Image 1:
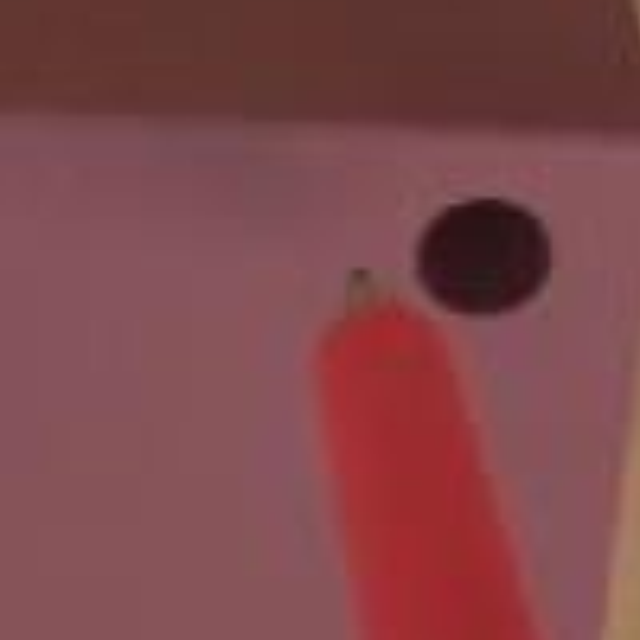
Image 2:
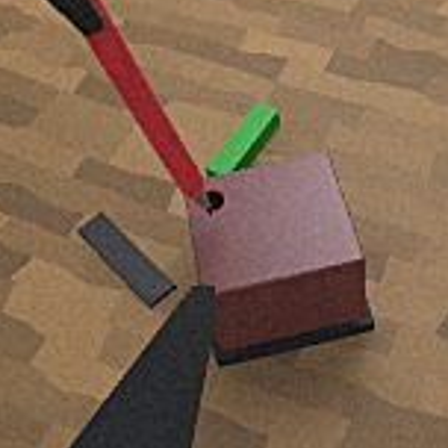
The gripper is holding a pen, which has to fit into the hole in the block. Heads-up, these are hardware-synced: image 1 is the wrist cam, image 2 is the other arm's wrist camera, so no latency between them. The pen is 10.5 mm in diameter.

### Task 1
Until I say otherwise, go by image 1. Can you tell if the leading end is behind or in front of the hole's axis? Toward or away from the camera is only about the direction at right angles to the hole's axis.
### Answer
In front

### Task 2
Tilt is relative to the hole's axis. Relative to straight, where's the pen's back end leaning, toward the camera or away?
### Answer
It's leaning toward the camera.

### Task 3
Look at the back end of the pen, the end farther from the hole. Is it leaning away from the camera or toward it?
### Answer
Toward it

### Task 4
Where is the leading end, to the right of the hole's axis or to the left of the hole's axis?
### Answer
Left

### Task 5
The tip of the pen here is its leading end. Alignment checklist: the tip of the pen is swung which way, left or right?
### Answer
left

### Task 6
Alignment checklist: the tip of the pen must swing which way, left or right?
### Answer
right
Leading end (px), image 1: (357, 273)
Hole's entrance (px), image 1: (483, 258)
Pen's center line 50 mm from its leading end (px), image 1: (424, 547)
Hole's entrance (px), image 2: (211, 200)
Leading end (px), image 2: (211, 214)
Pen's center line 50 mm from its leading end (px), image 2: (163, 137)
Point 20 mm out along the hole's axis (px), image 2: (204, 171)
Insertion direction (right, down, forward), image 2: [0.02, 0.67, 0.75]
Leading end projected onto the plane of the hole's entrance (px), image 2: (212, 220)
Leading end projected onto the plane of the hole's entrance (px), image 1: (356, 241)
